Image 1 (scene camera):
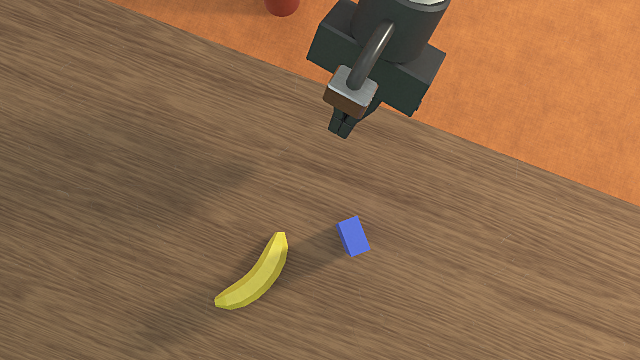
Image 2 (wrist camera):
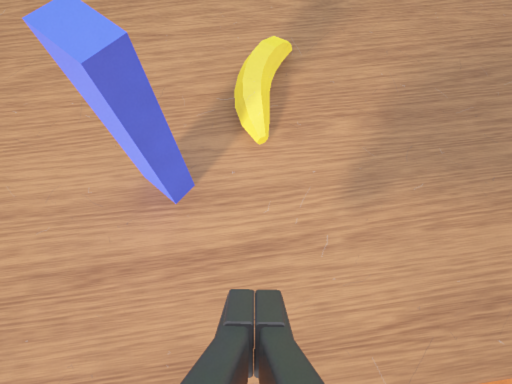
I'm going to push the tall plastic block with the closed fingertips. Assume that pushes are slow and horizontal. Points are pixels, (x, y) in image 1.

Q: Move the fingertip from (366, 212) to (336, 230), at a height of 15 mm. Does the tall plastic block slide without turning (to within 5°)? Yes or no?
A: No
